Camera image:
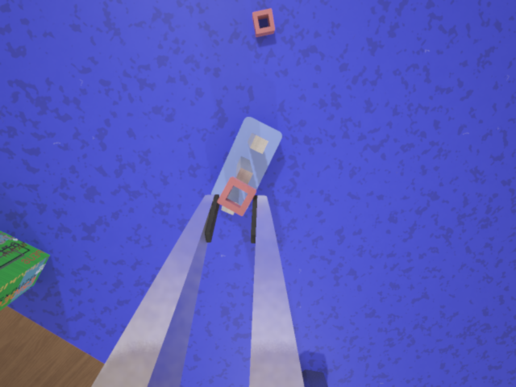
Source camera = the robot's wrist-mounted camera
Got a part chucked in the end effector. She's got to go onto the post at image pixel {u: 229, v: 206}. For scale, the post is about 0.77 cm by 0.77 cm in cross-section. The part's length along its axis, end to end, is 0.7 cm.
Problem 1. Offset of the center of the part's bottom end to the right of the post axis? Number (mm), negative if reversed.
+3.7
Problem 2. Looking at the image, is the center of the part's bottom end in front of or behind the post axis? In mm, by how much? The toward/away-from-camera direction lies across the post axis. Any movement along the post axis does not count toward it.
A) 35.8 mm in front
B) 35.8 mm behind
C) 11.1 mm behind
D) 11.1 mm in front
D
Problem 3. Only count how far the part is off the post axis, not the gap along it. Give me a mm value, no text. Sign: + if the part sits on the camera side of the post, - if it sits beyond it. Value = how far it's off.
11.1
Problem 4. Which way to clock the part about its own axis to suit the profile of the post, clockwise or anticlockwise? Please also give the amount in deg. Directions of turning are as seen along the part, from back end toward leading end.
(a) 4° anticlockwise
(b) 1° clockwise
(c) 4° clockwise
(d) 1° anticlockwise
a
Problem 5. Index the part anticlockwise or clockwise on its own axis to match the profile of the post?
Anticlockwise
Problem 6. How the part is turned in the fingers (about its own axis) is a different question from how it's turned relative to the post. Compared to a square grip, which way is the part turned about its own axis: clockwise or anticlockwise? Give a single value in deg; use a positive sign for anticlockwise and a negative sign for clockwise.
-29
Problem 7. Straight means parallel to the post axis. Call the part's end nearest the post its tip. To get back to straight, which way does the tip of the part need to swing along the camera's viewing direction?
Toward the camera
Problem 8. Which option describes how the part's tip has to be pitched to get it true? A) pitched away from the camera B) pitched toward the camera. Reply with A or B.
B
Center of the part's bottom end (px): (237, 195)
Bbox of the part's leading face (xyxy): [218, 176, 256, 213]
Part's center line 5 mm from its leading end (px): (236, 196)
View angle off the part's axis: 9°
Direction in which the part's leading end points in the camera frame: [0.01, -0.11, 0.99]
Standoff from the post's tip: 13.1 mm
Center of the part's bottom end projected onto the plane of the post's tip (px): (238, 189)
